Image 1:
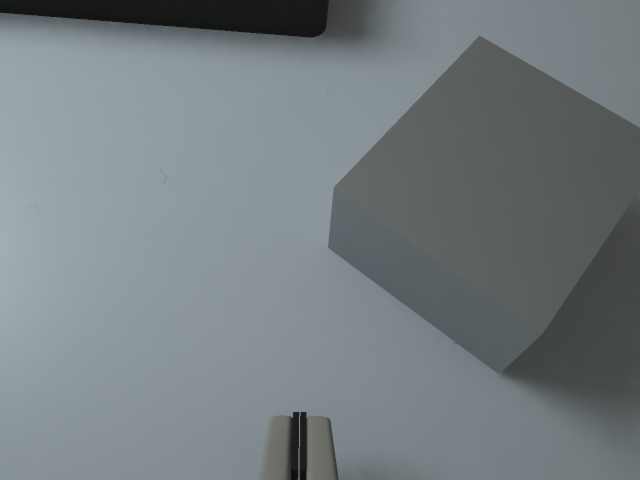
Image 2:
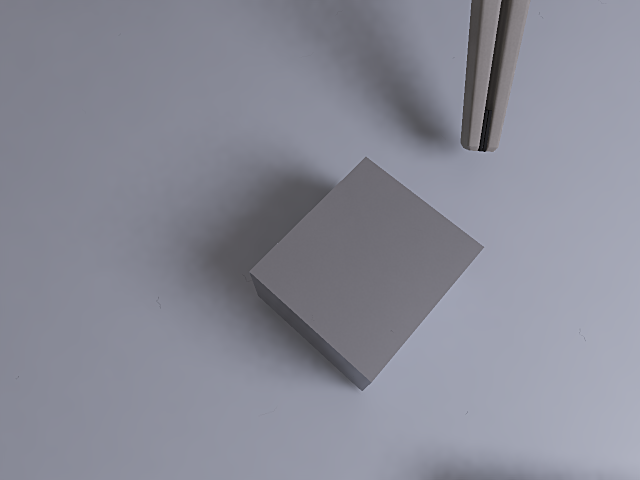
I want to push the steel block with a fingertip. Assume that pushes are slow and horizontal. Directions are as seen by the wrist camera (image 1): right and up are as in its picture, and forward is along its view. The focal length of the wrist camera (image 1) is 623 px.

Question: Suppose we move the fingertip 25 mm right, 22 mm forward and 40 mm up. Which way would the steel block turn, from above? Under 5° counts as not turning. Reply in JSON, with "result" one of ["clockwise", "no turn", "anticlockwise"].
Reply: {"result": "clockwise"}
